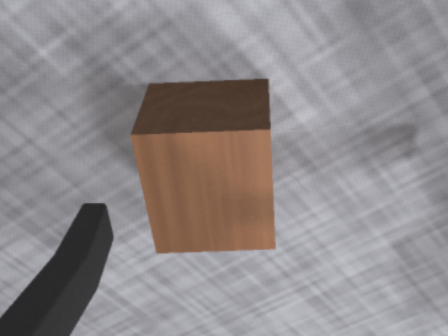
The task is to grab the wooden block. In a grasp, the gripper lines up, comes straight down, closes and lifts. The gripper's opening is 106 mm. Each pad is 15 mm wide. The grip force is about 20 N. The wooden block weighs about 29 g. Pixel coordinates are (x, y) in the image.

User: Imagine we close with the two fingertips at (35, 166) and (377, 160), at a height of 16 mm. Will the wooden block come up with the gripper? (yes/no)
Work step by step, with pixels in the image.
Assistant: Way in: clear.
The fingers overlap it by 10 mm from their tips.
Width at the pads: 37 mm
Once gripped, the pads press on it head-on.
Weight: about 29 g
Center of mass: (212, 166), 4 mm horizontally from the middle of where it's gripped
The pads can hold that.
Answer: yes
